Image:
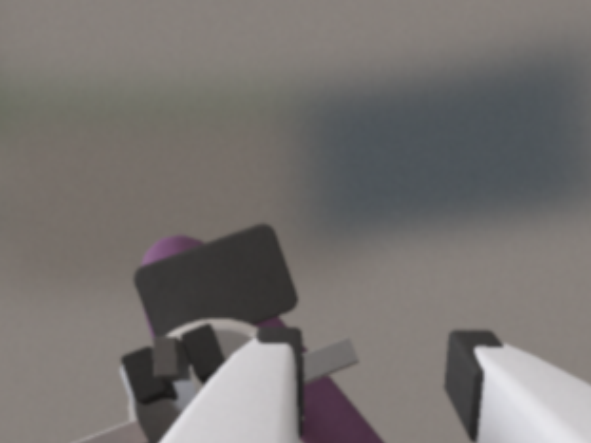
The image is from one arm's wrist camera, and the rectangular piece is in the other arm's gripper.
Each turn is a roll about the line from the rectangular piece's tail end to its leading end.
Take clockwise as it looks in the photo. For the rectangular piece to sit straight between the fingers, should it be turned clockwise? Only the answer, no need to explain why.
no
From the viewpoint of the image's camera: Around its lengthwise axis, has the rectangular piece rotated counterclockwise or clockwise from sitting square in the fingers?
clockwise
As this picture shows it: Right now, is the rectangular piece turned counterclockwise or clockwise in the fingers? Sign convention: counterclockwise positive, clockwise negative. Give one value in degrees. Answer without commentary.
-18
